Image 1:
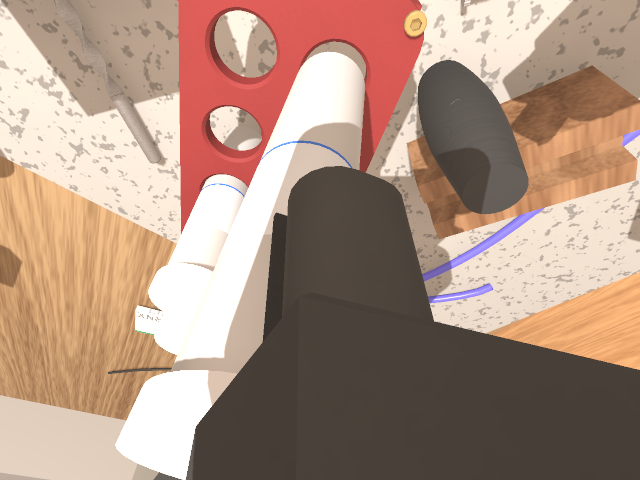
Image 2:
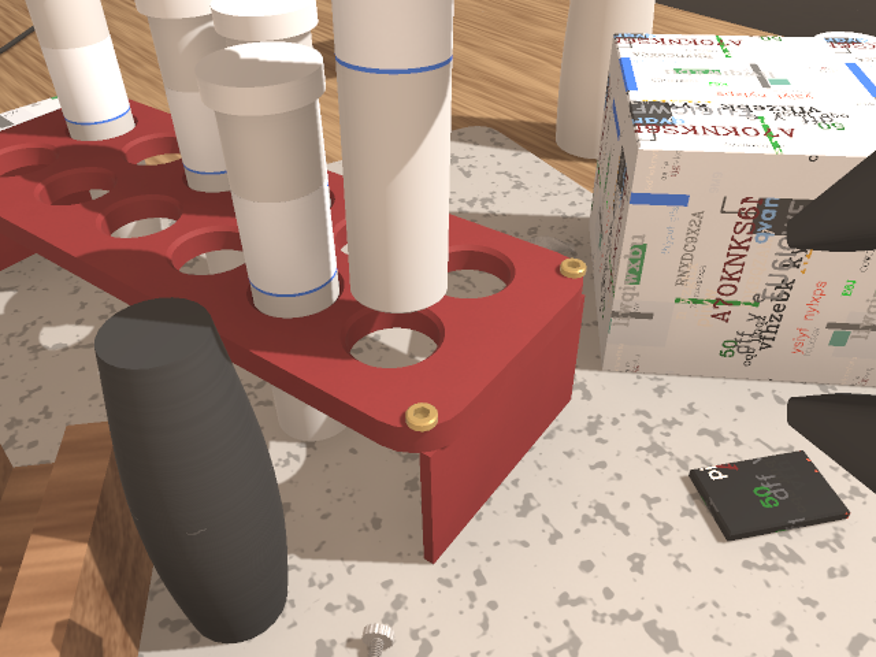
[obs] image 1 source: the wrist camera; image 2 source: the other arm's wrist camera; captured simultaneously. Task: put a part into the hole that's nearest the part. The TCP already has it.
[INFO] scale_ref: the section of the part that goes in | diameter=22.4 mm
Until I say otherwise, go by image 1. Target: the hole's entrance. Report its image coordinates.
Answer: x=334, y=79
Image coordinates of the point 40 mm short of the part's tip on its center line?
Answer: x=313, y=155
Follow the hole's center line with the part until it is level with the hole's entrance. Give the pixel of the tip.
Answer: x=330, y=73
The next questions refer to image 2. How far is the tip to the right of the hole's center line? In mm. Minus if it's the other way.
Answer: 2.1
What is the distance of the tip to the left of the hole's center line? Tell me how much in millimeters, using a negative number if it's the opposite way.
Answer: -2.1
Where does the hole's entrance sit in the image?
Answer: x=392, y=333
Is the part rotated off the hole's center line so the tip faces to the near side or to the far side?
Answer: near side
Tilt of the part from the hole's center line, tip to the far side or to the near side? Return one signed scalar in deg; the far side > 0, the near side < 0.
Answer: -4
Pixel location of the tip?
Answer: x=399, y=289
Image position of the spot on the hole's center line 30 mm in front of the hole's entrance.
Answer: x=385, y=226
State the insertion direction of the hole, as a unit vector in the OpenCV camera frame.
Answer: [0.01, 0.78, 0.63]
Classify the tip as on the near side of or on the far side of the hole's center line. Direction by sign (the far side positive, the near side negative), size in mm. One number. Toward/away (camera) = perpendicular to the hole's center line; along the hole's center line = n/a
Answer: 0.3
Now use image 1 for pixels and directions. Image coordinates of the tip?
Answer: x=330, y=88
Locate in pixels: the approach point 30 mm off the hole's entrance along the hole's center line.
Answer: x=332, y=119
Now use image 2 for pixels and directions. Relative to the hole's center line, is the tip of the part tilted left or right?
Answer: left
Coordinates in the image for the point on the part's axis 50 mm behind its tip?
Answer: x=394, y=70
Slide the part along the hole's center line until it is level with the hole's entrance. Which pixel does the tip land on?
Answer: x=401, y=331
